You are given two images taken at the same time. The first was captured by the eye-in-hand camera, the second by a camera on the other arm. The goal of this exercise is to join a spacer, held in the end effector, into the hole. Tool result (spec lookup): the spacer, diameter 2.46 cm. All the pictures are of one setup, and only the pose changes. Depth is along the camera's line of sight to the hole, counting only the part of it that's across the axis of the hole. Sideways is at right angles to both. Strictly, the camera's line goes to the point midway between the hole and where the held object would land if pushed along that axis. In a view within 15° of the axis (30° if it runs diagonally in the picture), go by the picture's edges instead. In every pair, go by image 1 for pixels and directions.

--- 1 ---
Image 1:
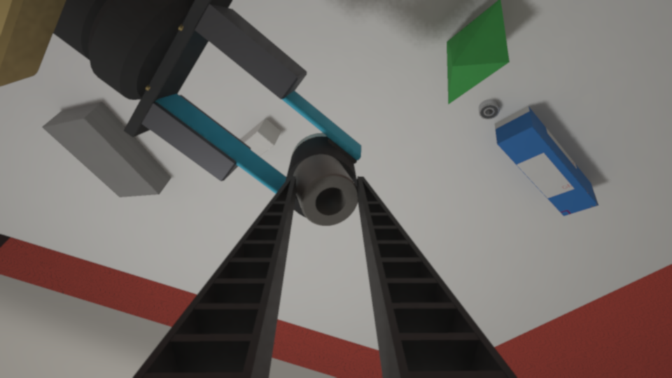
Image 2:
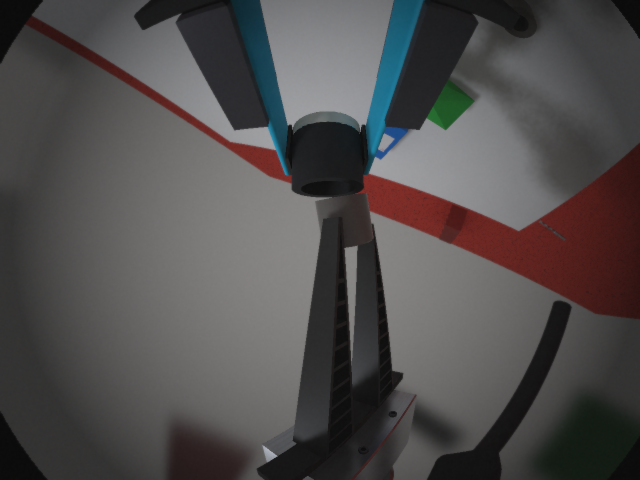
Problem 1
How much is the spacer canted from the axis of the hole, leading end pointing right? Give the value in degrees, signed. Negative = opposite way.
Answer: -14
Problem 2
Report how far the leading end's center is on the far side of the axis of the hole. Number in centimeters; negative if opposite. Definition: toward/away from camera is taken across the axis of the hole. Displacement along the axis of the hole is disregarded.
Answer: -0.83
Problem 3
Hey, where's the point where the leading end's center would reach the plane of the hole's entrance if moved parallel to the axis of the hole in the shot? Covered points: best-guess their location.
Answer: (319,174)
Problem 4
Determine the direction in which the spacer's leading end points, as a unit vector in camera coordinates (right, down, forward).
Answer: [-0.26, -0.44, 0.86]
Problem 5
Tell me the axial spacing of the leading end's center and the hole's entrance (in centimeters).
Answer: 0.57 cm

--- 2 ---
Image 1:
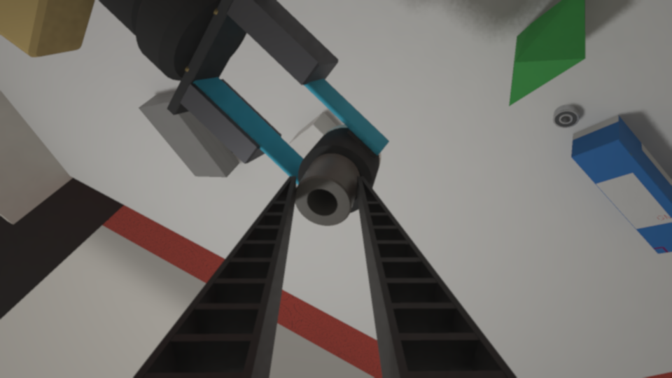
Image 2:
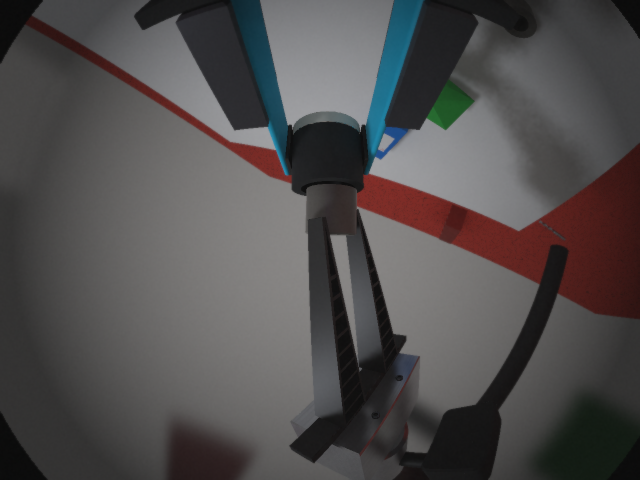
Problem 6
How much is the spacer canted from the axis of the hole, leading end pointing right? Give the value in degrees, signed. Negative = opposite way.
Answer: -2
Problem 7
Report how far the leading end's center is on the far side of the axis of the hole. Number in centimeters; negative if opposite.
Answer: -0.23
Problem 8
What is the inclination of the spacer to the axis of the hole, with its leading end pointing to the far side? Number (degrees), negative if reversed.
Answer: -3
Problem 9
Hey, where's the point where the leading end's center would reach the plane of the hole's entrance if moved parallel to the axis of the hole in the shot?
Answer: (334,176)
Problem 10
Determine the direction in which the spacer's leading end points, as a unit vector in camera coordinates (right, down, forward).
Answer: [0.22, -0.49, 0.84]
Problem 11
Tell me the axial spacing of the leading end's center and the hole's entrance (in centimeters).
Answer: 0.10 cm

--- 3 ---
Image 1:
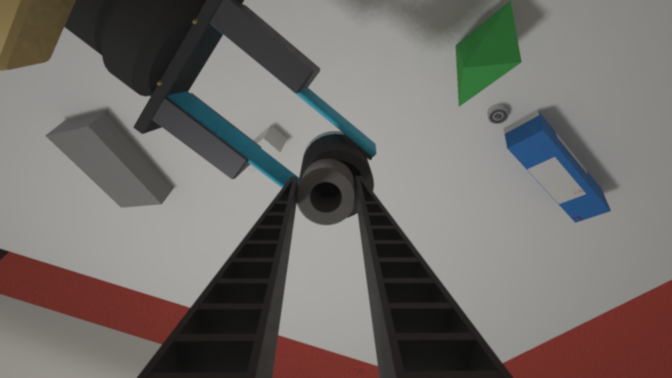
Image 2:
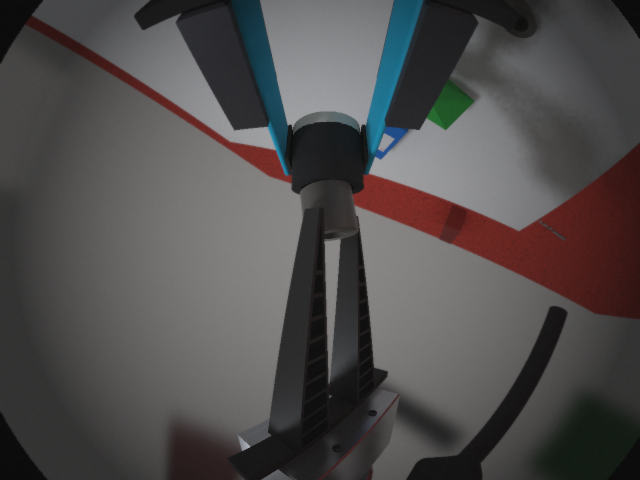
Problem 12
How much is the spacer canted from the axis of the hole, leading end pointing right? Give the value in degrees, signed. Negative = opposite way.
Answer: +2
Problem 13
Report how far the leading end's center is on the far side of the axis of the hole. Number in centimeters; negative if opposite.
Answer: -0.20
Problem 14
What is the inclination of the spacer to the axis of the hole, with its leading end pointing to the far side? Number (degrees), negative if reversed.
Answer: +10
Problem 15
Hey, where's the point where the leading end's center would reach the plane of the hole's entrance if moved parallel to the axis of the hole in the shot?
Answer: (327,182)
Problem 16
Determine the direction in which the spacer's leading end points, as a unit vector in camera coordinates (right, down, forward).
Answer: [0.02, -0.24, 0.97]
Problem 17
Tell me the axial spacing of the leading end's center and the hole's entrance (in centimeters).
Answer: 0.23 cm
